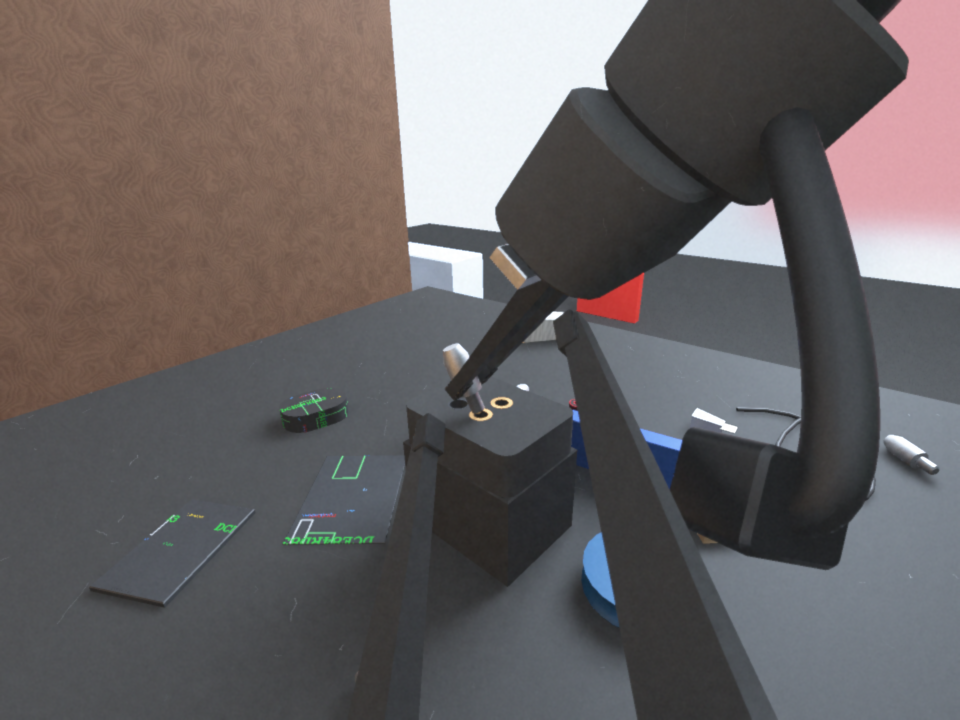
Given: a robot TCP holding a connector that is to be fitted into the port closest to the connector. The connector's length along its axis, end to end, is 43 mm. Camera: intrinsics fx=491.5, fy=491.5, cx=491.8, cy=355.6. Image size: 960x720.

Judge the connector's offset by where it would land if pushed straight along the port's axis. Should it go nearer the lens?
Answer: No
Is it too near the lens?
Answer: Yes
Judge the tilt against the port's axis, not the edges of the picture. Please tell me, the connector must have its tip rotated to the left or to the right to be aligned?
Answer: To the left.
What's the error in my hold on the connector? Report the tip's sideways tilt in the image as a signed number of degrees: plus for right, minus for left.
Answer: 21°
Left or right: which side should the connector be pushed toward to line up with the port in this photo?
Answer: right
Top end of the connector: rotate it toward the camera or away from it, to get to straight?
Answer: Toward
